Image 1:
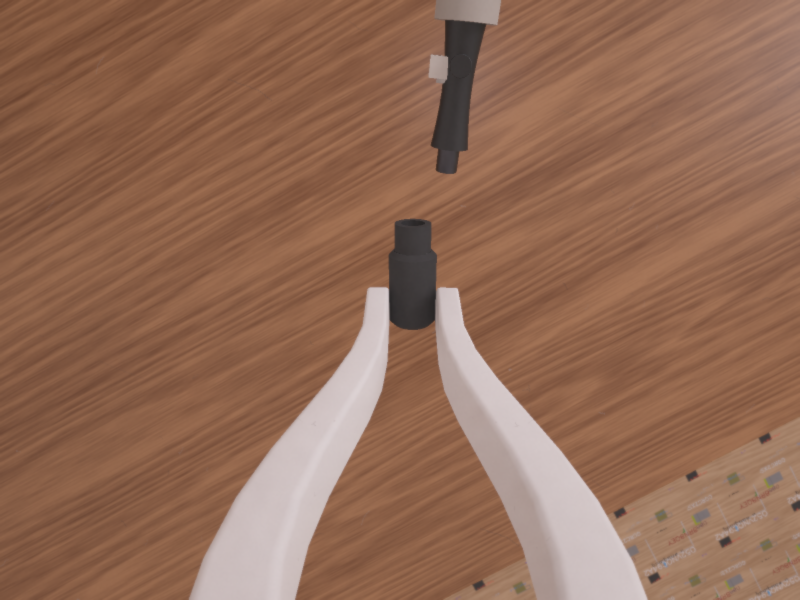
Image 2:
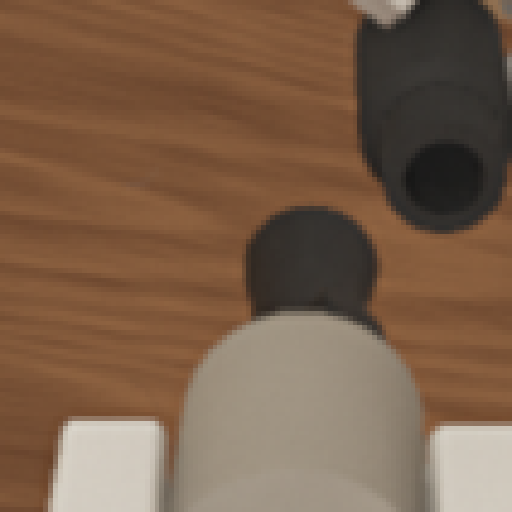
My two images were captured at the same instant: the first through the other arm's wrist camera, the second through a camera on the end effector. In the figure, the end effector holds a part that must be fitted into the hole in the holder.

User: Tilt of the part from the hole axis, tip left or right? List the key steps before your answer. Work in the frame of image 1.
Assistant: Tip at (446,171)
30 mm back along its center line: (464,34)
If it were straight, that would be at (450,34)
The difference has a component of 13.2 px right
At about 4.55 px/mm, that's 13.2 / 4.55 = 2.9 mm
Its rear end leans asin(2.9 / 30) = 6° that way, so its tip points left
Final answer: Left

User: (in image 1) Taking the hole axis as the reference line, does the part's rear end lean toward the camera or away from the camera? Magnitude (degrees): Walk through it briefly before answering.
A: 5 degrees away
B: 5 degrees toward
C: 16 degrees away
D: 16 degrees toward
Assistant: If it were straight, the part would be seen about 82° from end-on
It's seen about 77° from end-on
Its rear end leans 82 - 77 = 5° toward the camera, so its tip points away from the camera
Final answer: B

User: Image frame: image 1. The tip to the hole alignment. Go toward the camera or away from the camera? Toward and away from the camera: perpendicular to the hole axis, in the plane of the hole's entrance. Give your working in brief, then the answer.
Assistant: Image 1: tip at (446,171), hole at (413,223)
Image 2: tip at (312,240), hole at (444,178)
Let g be the gap along the axis, d the offset away from image 1's camera, and s the offset to the right in image 1
s ≈ 7.8 mm
In image 1 it looks 12.5 mm out along the axis: 0.97 g + 0.24 d - 0.01 s = 12.5
In image 2 it looks -9.5 mm across the axis (right is positive): -0.75 d - 0.66 s = -9.5
Solving: g = 11.5 mm, d = 5.8 mm
Final answer: Toward
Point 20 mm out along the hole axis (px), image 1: (413,137)
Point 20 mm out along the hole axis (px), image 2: (460,303)
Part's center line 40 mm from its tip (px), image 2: (299,479)
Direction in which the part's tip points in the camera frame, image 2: [0.06, -0.41, 0.91]
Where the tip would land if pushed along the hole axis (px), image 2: (311,171)
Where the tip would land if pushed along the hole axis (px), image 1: (444,217)

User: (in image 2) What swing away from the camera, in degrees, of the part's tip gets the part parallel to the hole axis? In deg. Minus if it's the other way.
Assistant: -7

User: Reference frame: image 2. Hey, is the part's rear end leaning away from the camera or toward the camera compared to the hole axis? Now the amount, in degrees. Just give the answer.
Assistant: Toward, 7 degrees
